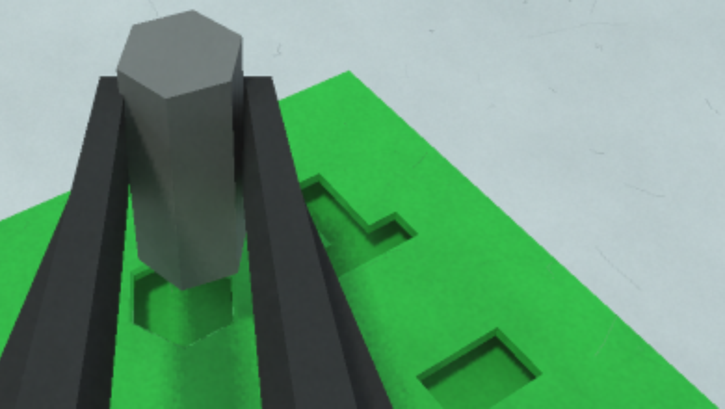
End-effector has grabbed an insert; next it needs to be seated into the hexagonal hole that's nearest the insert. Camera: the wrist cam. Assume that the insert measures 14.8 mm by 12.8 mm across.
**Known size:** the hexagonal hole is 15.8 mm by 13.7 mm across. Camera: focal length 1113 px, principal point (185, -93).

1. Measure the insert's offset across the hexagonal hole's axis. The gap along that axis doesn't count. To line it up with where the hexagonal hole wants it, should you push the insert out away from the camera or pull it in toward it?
Push out
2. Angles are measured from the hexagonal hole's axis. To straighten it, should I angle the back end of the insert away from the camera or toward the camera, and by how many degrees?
Away from the camera, 2 degrees
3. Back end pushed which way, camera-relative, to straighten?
Away from the camera.
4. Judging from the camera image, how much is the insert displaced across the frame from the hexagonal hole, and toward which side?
1.4 mm toward the right
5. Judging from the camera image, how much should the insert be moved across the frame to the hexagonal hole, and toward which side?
1.4 mm toward the left
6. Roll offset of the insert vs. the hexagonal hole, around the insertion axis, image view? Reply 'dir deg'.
cw 13
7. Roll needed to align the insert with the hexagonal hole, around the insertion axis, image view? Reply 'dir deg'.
ccw 13
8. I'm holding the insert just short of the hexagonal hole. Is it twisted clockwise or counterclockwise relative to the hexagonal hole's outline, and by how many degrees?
Clockwise, 13 degrees.
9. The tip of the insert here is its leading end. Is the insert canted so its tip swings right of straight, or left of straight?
Right
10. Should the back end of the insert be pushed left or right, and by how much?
Right, 3°
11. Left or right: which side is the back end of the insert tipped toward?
Left
